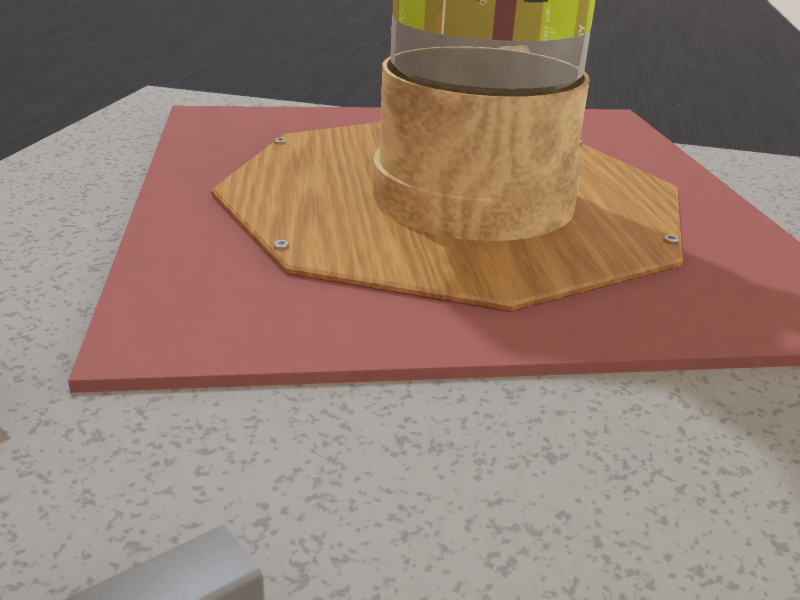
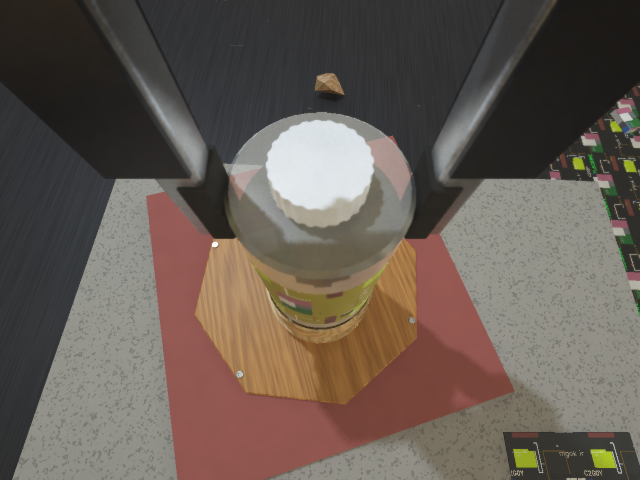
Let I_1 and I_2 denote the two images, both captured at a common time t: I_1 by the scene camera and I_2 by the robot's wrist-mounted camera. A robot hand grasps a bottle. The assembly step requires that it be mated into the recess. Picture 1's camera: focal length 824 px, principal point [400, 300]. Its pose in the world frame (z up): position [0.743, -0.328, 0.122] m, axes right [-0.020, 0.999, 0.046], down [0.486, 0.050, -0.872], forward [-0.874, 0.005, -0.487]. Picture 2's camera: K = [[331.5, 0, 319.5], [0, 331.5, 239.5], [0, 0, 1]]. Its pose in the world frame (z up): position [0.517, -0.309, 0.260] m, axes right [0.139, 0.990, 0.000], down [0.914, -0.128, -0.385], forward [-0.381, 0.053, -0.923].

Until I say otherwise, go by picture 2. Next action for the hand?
It's lined up and straight, so push it straight in.
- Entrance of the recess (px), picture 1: [485, 69]
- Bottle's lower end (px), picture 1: [485, 69]
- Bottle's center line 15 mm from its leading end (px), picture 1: [490, 23]
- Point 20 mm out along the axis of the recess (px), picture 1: [491, 8]
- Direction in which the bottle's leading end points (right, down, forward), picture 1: [-0.05, 0.87, 0.49]
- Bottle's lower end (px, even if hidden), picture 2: [320, 275]
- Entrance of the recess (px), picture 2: [319, 275]
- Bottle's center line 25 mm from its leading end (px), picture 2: [320, 263]
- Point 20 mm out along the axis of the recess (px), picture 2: [319, 265]
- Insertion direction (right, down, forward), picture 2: [0.00, 0.38, 0.92]
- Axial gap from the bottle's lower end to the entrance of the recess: 0 mm
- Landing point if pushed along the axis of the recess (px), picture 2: [320, 275]
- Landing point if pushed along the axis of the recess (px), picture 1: [485, 69]
